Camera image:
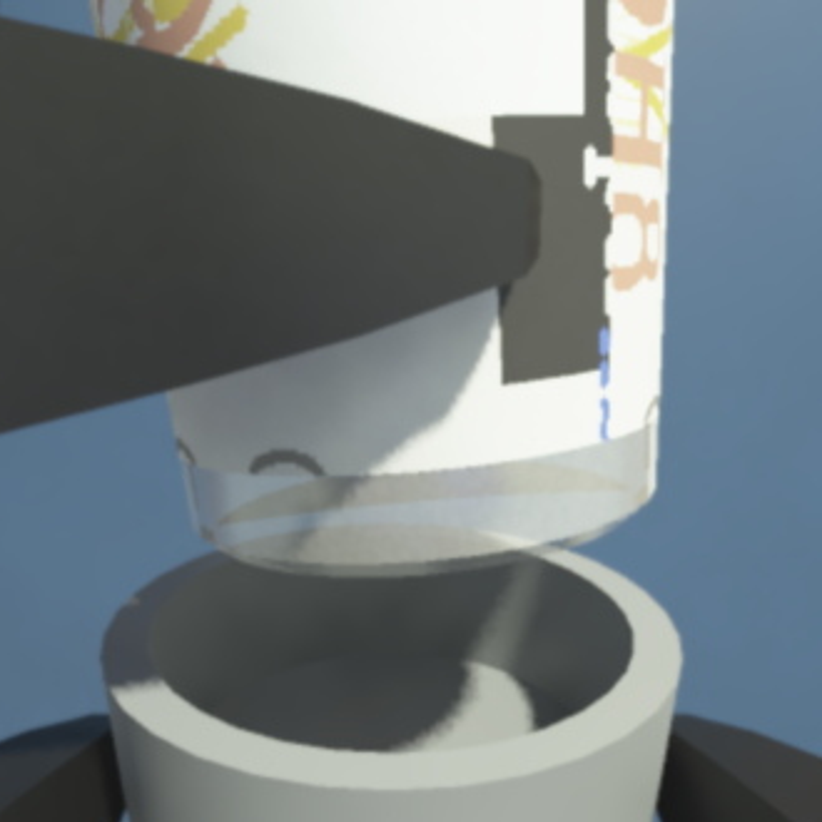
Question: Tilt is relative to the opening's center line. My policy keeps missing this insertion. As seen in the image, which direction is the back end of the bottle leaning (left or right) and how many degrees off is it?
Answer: Left, 5 degrees
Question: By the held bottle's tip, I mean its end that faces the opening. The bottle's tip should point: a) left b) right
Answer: a
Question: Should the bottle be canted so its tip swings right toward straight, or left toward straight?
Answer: Left
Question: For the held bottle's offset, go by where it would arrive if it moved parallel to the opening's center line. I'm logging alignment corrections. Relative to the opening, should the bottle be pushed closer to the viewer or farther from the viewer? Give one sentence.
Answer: It should be pushed closer to the viewer.
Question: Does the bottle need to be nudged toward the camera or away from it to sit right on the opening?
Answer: Toward it
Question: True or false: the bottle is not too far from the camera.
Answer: False
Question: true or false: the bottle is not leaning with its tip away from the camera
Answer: true
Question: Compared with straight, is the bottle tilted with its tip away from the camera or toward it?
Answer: It's tilted with its tip toward the camera.
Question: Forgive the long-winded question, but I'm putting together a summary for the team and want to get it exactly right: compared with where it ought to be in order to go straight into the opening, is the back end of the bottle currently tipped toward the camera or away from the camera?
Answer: Away
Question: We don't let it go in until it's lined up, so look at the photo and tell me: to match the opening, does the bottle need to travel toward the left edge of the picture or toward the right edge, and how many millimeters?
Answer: Toward the left edge, 3.4 mm
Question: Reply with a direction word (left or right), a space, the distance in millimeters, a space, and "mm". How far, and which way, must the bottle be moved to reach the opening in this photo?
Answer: left 3.4 mm
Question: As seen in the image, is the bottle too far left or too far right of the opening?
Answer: Too far right
